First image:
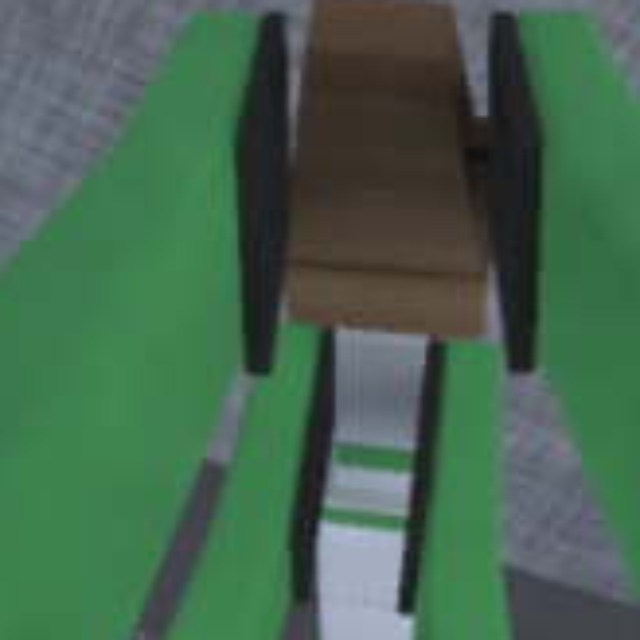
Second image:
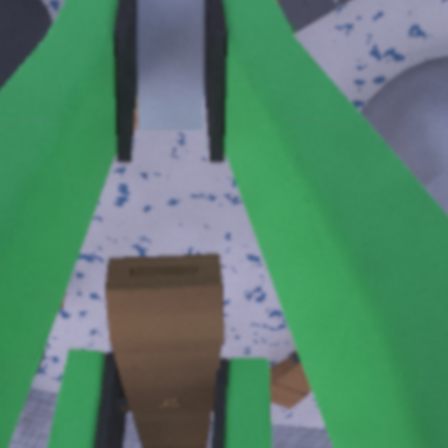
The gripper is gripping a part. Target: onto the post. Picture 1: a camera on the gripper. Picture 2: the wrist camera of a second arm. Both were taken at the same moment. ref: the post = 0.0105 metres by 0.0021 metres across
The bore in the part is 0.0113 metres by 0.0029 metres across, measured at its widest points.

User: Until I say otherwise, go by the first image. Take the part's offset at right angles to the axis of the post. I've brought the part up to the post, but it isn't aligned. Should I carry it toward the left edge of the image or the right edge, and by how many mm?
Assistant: The left edge, 0.7 mm
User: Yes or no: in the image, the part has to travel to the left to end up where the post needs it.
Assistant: Yes
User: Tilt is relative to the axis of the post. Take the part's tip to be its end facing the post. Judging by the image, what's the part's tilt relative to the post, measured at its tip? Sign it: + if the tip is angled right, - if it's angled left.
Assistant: 3°
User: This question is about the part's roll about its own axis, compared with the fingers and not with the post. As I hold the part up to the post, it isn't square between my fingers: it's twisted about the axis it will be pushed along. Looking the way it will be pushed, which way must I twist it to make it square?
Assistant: Counterclockwise
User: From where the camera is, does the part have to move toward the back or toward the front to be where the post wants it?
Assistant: back
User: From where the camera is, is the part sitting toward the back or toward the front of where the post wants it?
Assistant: front
